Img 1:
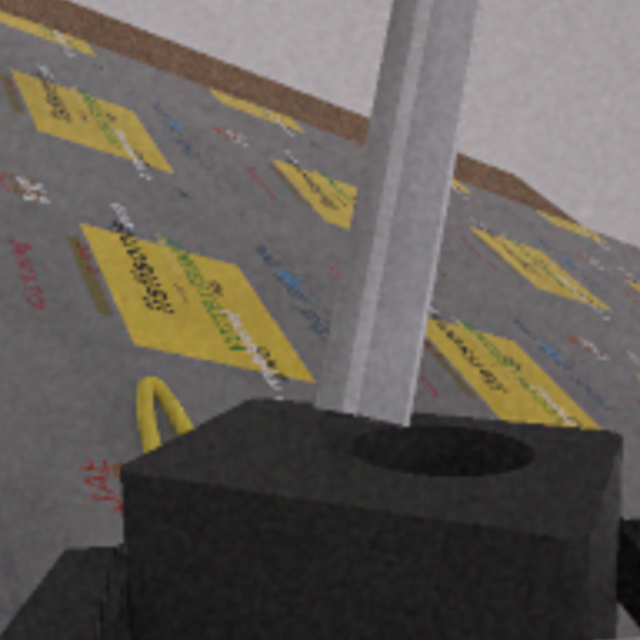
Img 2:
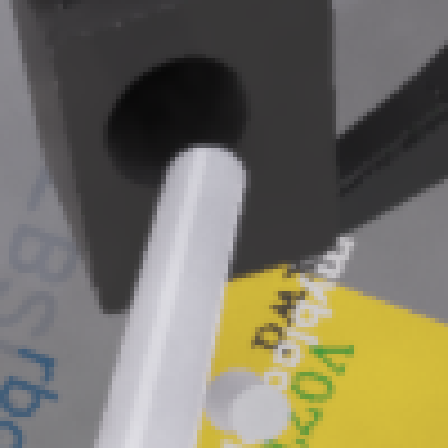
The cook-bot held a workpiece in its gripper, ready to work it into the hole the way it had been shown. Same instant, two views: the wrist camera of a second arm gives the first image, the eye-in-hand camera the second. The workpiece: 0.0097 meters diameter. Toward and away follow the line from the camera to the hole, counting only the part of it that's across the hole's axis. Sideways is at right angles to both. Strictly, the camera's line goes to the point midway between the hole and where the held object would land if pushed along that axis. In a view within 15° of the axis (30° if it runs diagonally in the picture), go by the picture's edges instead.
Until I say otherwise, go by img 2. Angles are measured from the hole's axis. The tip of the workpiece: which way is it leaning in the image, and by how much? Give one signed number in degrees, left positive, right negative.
-18.8°

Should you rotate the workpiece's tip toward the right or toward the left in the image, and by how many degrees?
Toward the left, 18.8°

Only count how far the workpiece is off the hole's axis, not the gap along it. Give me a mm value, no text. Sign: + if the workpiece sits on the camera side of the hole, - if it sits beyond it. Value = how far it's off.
-7.9
